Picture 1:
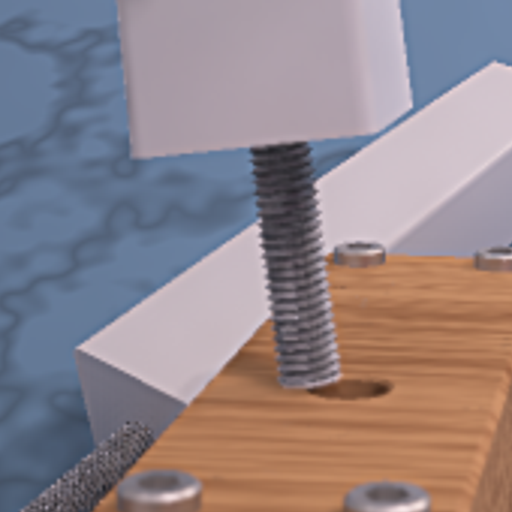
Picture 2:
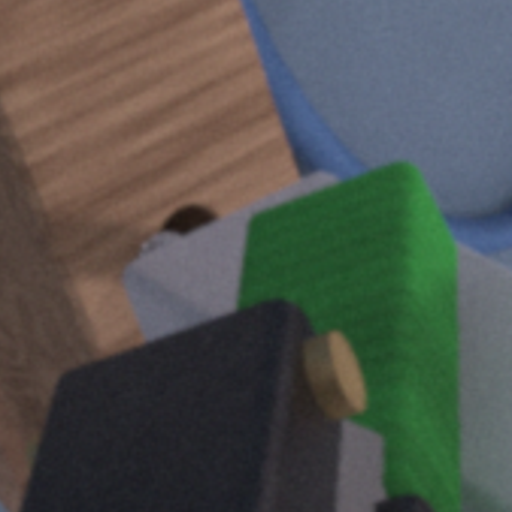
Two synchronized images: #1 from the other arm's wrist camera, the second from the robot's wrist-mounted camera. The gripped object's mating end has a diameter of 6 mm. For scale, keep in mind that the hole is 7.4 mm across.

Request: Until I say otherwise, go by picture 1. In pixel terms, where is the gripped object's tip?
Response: [310, 380]
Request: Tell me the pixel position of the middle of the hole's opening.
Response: [349, 386]
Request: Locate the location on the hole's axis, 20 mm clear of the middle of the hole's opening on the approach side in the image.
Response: [348, 170]
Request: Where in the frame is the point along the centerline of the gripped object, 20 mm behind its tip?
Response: [282, 165]
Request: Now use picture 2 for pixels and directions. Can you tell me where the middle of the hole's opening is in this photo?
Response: [191, 241]
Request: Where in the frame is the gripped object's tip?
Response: [164, 259]
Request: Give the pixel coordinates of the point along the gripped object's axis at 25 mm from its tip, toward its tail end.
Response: [271, 326]
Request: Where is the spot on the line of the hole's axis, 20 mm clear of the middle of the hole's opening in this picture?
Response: [299, 283]
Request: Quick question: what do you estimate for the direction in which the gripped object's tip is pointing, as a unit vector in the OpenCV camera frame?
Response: [-0.49, -0.30, 0.82]
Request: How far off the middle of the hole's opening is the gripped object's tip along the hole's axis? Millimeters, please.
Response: 0.5 mm
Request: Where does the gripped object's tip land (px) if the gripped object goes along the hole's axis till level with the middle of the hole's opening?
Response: [162, 259]
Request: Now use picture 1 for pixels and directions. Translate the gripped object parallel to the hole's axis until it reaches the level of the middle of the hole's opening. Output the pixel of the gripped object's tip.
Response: [310, 385]
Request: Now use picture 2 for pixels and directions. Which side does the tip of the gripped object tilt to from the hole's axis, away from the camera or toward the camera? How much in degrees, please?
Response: 5 degrees away
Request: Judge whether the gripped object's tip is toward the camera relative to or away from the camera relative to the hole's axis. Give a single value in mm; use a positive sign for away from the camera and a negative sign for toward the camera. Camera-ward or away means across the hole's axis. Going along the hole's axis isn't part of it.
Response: -2.4
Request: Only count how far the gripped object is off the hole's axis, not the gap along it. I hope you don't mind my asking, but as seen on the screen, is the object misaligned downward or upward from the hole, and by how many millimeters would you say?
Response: Downward, 2.7 mm
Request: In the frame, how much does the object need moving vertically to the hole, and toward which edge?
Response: 2.7 mm, toward the top edge
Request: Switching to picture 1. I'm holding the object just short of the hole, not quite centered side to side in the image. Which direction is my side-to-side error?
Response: Leftward.
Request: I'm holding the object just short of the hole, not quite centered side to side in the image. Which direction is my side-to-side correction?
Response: Rightward.
